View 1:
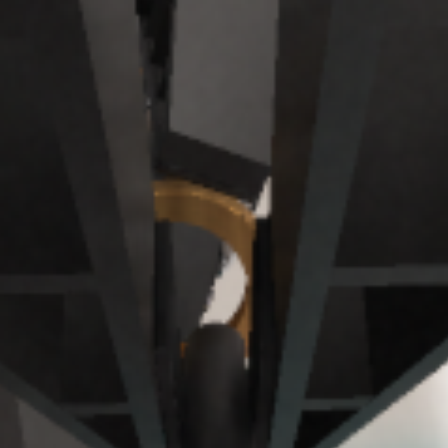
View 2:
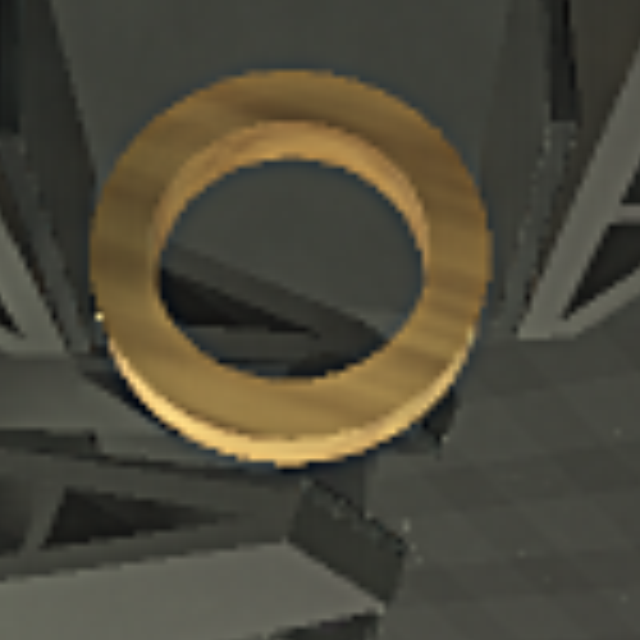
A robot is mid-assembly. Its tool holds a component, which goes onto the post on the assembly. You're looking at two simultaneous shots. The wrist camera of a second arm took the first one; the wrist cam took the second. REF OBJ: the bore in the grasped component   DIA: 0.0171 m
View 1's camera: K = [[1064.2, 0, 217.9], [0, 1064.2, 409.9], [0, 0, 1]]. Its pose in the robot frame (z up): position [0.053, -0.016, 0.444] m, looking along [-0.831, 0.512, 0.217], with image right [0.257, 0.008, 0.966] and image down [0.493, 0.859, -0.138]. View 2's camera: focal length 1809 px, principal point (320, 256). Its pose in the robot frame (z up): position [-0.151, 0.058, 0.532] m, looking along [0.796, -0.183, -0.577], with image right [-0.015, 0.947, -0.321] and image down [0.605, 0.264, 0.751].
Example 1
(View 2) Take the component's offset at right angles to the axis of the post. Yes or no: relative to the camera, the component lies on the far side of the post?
Yes
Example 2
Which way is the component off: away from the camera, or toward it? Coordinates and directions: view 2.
away
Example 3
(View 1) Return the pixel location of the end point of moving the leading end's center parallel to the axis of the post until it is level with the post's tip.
(173, 317)
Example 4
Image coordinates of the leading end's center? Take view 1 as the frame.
(175, 292)
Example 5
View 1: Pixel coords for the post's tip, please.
(215, 350)
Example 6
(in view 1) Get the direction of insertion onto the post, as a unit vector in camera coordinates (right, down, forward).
[0.01, 0.45, -0.89]
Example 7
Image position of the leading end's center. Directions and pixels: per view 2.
(290, 279)
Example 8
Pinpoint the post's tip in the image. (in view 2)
(328, 402)
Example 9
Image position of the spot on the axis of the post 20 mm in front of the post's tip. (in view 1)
(213, 288)
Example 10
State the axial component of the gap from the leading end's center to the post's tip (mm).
8 mm
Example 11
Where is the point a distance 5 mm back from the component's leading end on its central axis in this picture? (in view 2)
(289, 248)
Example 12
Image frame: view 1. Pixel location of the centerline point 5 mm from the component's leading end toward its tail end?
(176, 278)
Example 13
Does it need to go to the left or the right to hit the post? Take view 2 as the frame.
right
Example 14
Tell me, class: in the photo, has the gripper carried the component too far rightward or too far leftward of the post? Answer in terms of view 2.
It has carried it too far leftward.
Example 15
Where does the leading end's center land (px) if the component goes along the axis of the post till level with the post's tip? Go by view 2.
(292, 322)
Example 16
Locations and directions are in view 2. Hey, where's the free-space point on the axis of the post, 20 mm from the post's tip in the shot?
(331, 292)
